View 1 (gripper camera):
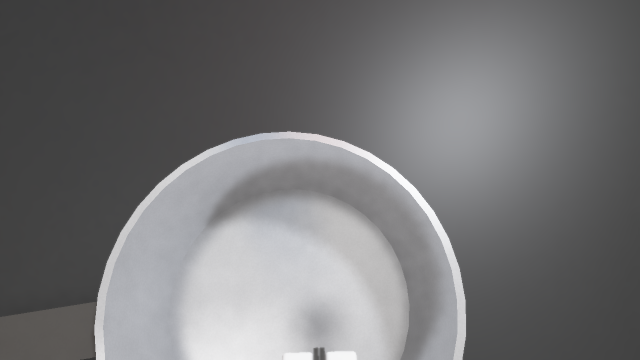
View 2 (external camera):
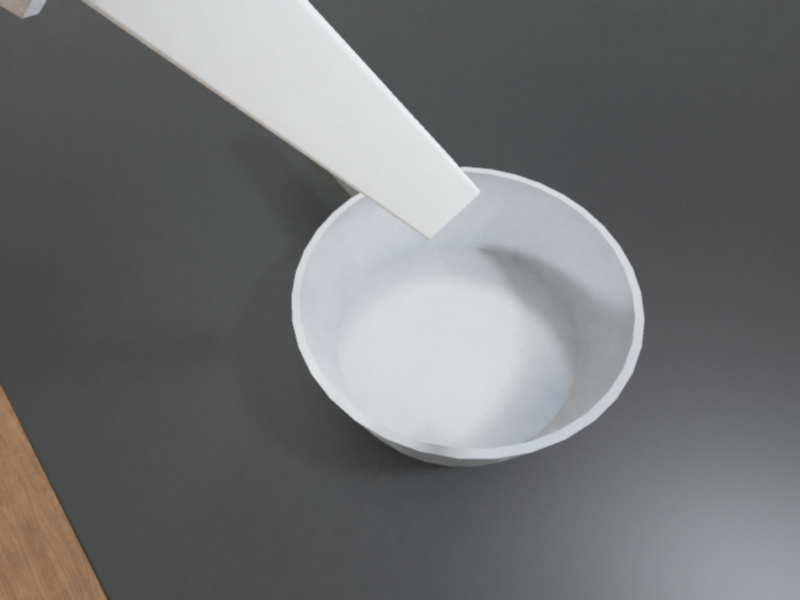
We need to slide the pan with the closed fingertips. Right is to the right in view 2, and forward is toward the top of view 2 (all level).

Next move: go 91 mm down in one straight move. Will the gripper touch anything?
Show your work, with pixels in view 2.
Path of the gripper's tip: (441, 200) to (433, 347)
Height above the table: 128 mm to 37 mm
Nothing is in the way.
Answer: No.
